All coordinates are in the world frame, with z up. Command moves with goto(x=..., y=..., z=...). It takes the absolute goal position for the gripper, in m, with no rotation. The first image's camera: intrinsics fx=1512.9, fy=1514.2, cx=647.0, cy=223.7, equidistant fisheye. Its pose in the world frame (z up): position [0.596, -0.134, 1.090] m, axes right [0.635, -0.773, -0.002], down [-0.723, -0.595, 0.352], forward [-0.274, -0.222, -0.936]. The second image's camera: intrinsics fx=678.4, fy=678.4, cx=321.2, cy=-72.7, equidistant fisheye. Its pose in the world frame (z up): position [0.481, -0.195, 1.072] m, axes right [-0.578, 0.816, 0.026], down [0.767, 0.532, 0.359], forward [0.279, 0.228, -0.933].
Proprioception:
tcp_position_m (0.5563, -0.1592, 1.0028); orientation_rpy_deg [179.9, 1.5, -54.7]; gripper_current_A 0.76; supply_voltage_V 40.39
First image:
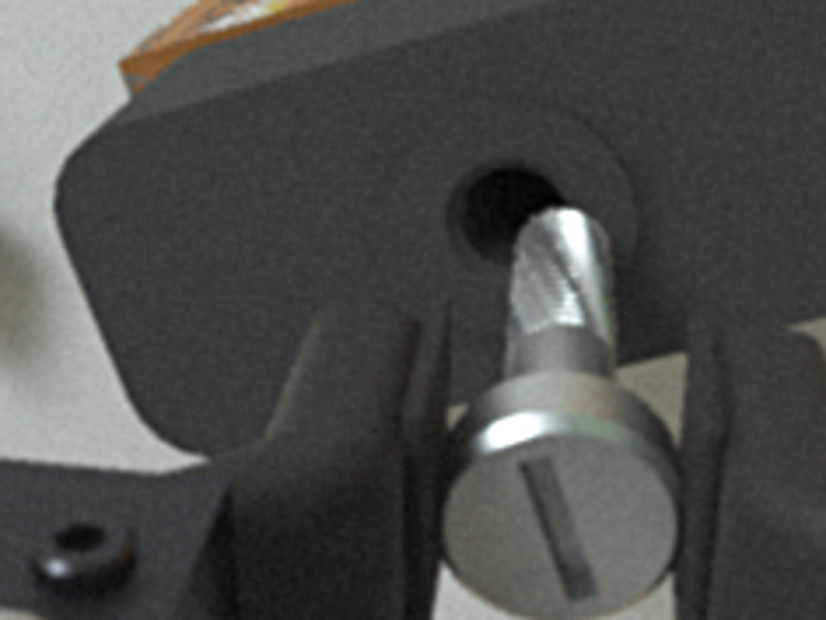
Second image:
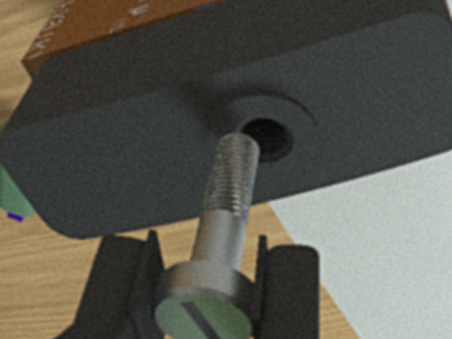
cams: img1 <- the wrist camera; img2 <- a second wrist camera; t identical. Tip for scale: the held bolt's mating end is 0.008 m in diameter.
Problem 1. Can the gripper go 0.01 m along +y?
goto(x=0.5563, y=-0.1492, z=1.0028)

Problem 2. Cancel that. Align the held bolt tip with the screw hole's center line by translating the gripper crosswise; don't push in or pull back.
goto(x=0.5544, y=-0.1550, z=1.0028)
